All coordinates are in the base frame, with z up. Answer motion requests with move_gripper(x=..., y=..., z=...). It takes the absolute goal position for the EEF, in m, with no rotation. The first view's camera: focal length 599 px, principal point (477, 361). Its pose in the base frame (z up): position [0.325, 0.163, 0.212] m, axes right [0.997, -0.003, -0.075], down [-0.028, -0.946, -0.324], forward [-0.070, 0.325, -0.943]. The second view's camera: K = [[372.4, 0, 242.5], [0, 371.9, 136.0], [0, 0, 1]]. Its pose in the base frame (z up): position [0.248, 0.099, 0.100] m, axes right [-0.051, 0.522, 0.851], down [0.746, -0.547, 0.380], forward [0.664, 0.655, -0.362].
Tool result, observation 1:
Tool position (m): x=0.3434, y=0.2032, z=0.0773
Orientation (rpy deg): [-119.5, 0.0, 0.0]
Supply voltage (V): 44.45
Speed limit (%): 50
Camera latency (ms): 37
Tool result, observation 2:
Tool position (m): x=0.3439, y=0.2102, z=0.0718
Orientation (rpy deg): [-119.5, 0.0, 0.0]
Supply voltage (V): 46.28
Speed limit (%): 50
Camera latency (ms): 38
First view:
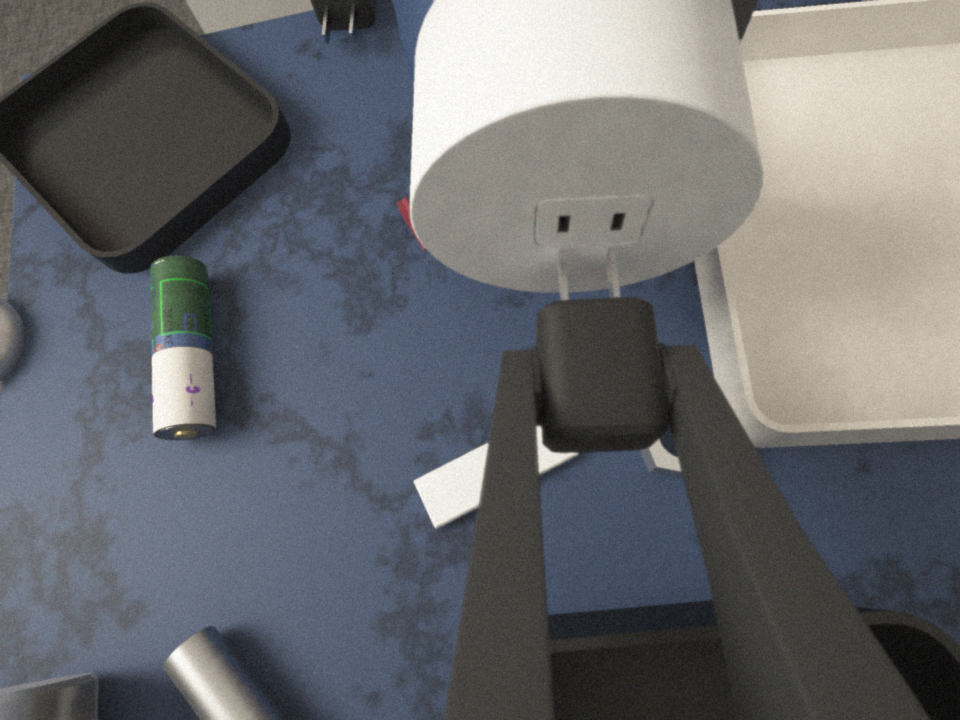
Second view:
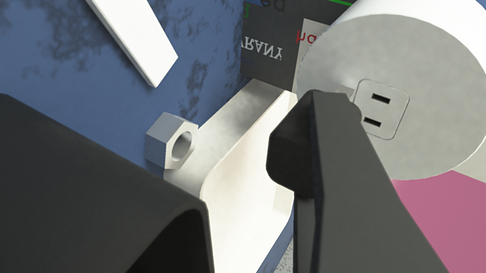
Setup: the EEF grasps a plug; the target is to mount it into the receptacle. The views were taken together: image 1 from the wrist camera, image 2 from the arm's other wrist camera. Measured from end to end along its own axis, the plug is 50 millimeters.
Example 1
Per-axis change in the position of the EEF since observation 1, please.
x=0.0005, y=0.0070, z=-0.0055
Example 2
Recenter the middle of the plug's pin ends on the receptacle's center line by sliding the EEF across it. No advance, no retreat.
move_gripper(x=0.3438, y=0.2102, z=0.0862)
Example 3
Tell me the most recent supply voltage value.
46.28 V
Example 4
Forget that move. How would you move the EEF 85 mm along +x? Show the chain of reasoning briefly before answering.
Now at x=0.3439, y=0.2102, z=0.0718
Move by x=0.0850, y=0.0000, z=0.0000
x: 0.3439 + 0.0850 = 0.4289
y: 0.2102 + 0.0000 = 0.2102
z: 0.0718 + 0.0000 = 0.0718
=> move_gripper(x=0.4289, y=0.2102, z=0.0718)
